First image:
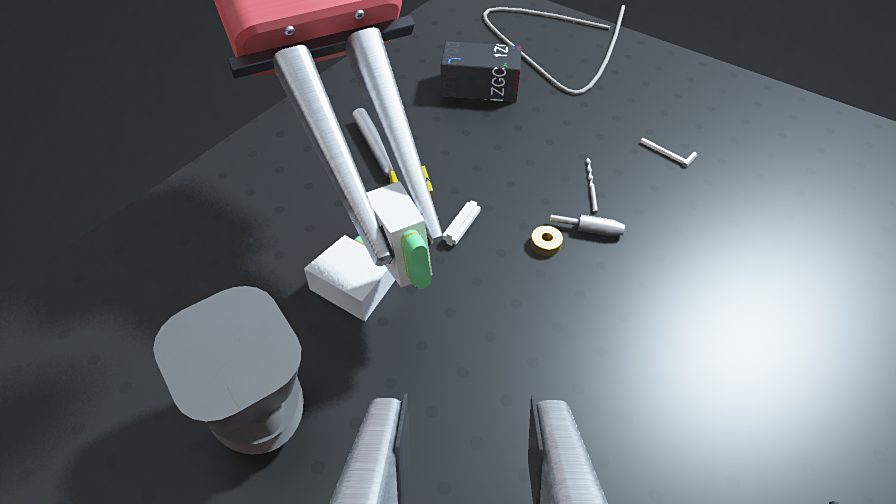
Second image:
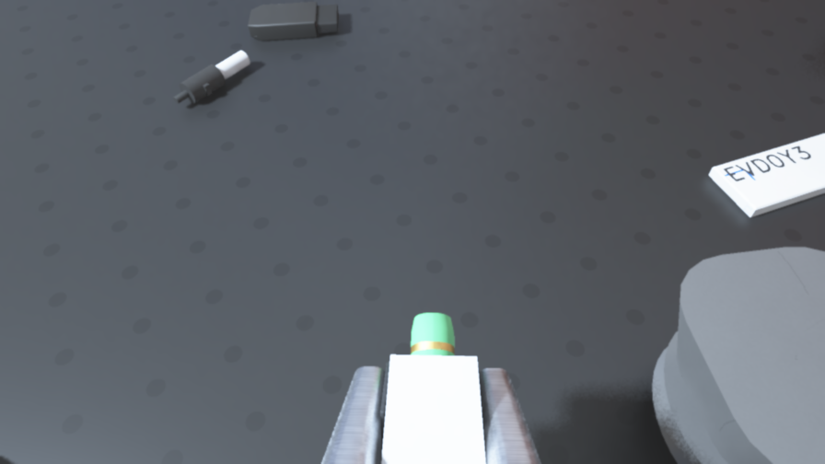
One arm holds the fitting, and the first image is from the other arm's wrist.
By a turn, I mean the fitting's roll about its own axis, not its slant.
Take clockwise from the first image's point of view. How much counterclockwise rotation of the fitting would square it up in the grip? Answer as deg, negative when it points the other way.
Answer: -1.5
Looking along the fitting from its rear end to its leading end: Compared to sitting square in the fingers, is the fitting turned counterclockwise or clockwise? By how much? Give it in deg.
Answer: clockwise, 1.5°
